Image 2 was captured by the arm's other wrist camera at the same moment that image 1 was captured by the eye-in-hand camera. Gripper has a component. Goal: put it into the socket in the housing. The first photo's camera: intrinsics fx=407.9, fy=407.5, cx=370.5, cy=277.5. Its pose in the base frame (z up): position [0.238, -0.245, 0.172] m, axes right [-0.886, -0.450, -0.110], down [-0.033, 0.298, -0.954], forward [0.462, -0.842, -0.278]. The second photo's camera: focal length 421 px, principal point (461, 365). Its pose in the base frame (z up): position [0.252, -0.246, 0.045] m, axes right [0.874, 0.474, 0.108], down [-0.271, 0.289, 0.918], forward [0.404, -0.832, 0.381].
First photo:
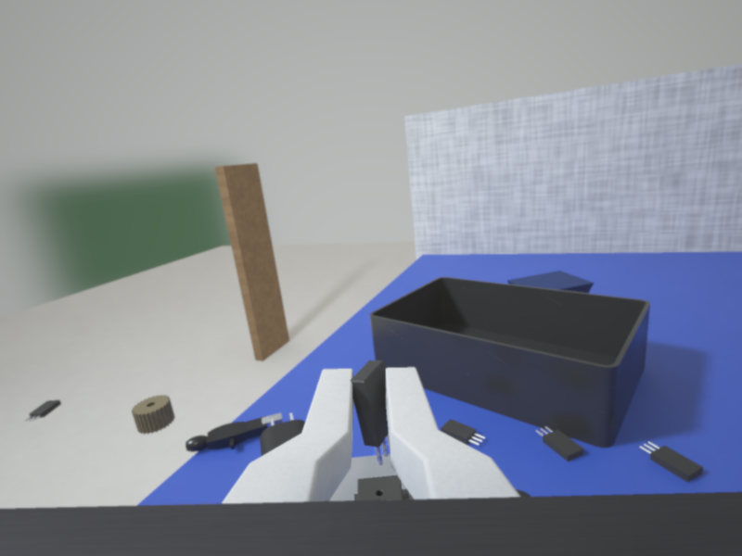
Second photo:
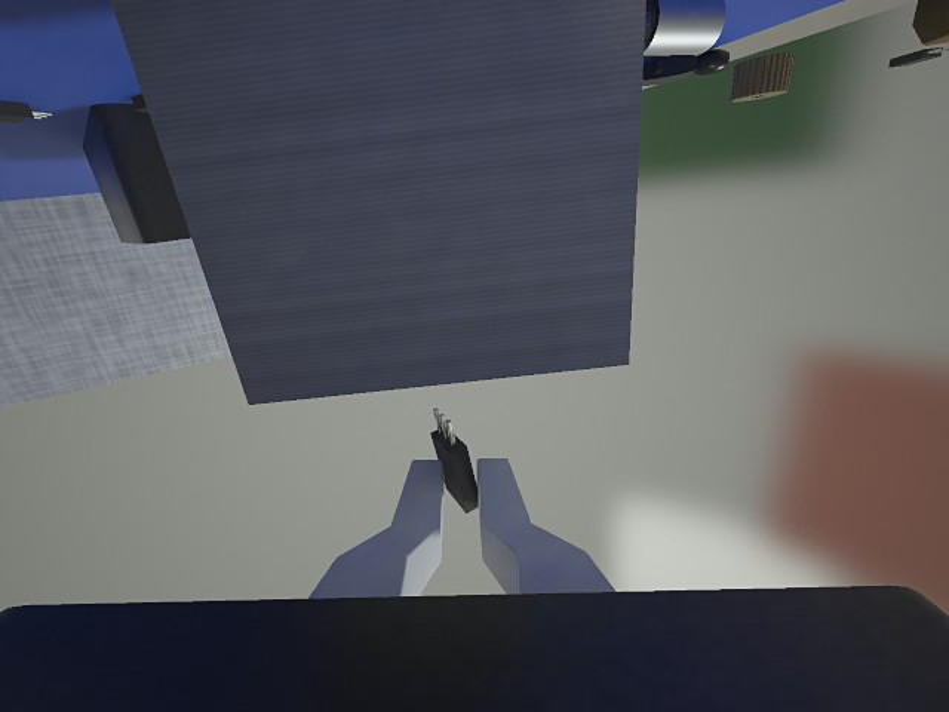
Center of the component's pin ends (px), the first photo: (386, 455)
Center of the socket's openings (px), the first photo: (379, 502)
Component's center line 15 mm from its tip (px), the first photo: (375, 407)
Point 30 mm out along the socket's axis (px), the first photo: (367, 409)
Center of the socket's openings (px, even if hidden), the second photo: (447, 365)
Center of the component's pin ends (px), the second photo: (441, 415)
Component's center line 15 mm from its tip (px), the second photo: (454, 464)
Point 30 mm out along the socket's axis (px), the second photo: (462, 478)
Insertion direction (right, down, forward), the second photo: [-0.11, -0.92, -0.38]
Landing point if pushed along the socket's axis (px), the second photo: (433, 362)
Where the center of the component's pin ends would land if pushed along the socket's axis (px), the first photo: (390, 494)

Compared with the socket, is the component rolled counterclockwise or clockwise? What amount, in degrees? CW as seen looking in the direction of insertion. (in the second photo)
27° clockwise

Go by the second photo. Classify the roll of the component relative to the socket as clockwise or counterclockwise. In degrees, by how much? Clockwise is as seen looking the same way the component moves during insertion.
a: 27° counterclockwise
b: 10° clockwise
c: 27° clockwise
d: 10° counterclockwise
c

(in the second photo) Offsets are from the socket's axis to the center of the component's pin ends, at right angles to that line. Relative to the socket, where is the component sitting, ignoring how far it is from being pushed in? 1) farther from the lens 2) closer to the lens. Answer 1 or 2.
1

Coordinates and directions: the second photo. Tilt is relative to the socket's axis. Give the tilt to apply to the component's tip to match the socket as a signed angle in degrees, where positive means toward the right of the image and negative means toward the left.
+6°

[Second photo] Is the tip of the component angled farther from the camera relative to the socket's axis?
No

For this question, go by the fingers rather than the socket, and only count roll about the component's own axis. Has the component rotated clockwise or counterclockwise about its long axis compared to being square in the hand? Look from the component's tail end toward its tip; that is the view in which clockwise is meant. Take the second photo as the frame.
Clockwise

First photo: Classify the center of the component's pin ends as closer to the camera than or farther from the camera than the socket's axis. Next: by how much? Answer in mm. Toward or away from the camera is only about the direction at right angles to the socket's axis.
2.3 mm farther
